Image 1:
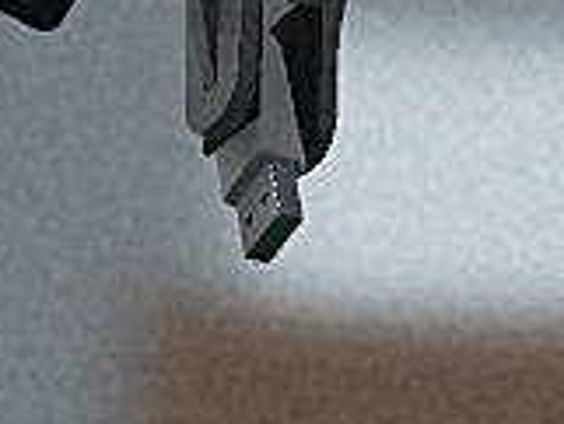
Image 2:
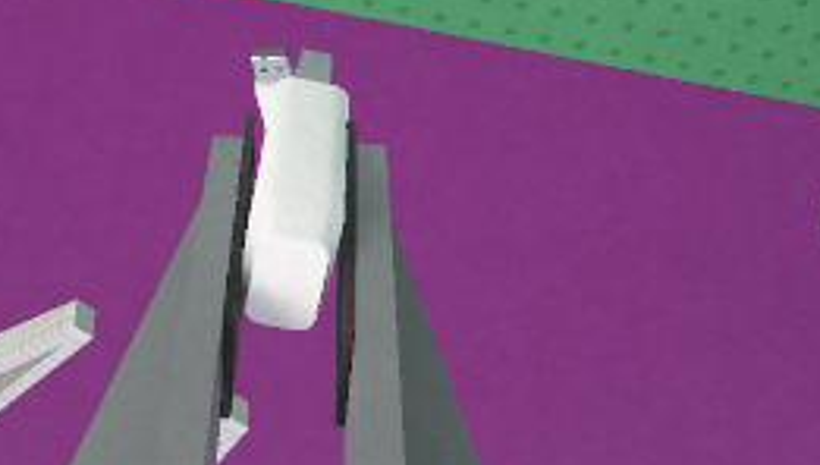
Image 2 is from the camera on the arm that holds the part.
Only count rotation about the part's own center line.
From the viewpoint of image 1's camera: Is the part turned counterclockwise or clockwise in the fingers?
Counterclockwise

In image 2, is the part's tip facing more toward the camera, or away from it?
Away

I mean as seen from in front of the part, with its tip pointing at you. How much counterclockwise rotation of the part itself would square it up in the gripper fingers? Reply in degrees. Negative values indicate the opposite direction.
-7

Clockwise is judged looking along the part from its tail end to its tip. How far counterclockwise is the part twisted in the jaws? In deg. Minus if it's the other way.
-7
